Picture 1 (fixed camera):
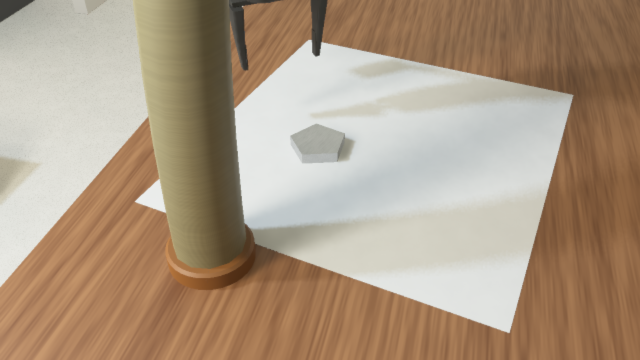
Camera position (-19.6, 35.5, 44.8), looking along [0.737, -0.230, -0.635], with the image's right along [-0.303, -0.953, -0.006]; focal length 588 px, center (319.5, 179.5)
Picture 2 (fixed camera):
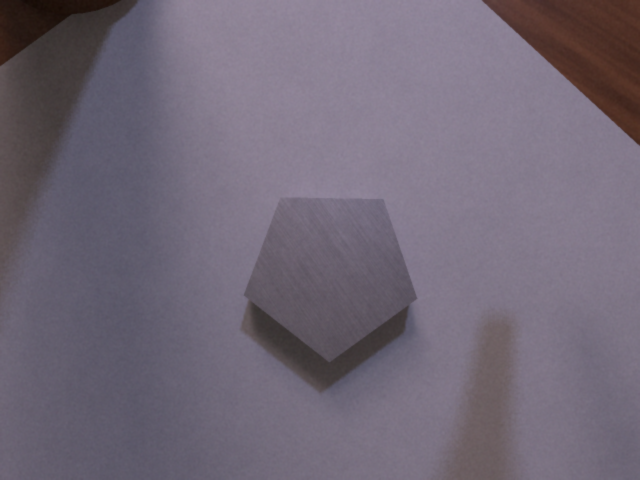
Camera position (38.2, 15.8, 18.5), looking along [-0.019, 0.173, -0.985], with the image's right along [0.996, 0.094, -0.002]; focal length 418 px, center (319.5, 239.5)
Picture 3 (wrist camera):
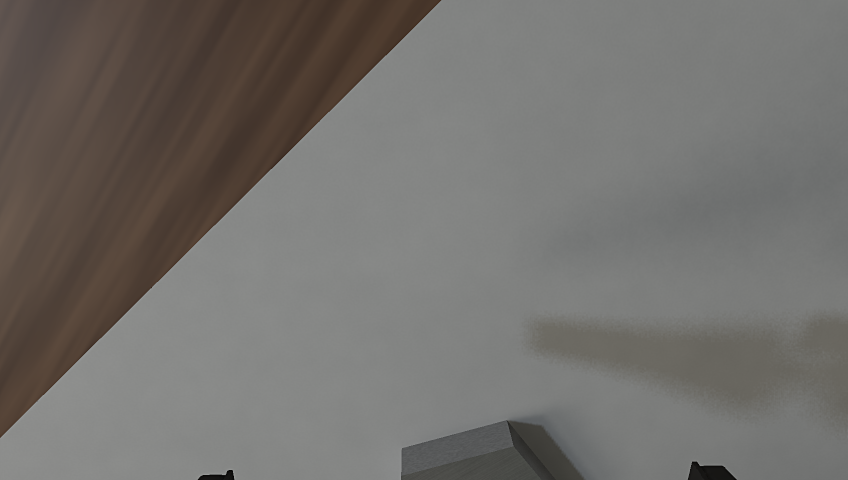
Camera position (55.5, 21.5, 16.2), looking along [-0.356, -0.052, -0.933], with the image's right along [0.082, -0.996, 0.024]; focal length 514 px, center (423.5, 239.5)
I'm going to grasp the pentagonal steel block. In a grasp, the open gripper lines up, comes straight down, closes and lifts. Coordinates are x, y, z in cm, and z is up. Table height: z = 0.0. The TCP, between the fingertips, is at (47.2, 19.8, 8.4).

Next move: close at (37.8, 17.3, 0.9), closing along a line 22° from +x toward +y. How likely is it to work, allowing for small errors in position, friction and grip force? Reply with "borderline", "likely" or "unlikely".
likely
